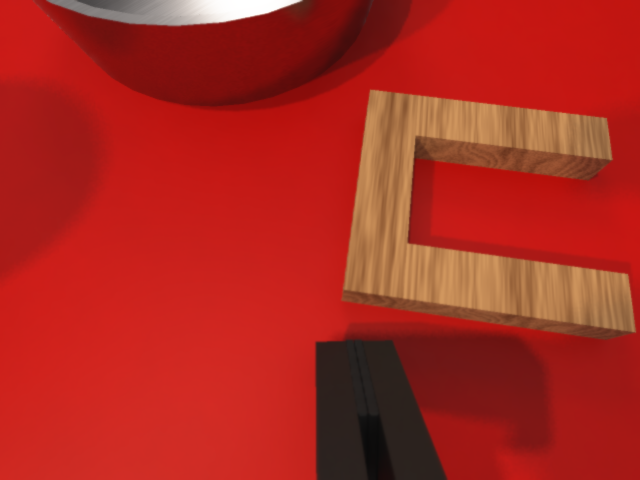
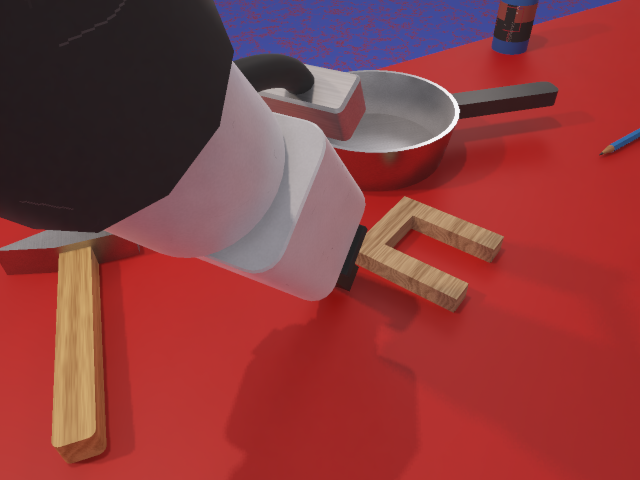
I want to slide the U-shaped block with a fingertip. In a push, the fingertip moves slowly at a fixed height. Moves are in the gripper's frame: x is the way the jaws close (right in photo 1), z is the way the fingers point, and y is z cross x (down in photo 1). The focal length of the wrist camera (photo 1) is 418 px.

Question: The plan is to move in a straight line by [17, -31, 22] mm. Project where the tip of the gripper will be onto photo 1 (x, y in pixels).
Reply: [402, 239]

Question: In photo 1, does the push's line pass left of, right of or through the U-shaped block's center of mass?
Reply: Left of it

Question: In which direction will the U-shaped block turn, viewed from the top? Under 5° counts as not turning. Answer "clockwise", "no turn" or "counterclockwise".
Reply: clockwise

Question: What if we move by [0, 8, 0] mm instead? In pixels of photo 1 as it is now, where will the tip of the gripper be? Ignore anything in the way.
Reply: [353, 393]

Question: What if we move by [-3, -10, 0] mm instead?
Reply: [343, 334]

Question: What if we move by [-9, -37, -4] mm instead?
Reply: [320, 241]

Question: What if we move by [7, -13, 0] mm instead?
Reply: [378, 322]

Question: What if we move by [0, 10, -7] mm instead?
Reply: [355, 413]
